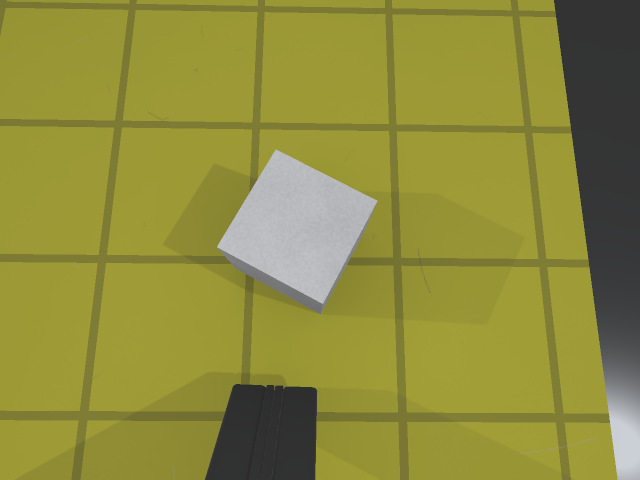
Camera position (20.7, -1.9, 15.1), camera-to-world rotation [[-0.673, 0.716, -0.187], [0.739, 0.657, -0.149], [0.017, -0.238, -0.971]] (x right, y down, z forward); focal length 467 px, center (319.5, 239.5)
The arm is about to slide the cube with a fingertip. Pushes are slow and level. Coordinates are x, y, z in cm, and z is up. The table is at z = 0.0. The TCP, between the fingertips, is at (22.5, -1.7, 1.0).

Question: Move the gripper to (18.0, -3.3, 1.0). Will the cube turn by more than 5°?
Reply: Yes

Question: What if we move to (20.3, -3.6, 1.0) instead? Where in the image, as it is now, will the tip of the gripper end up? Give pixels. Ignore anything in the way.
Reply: (279, 305)
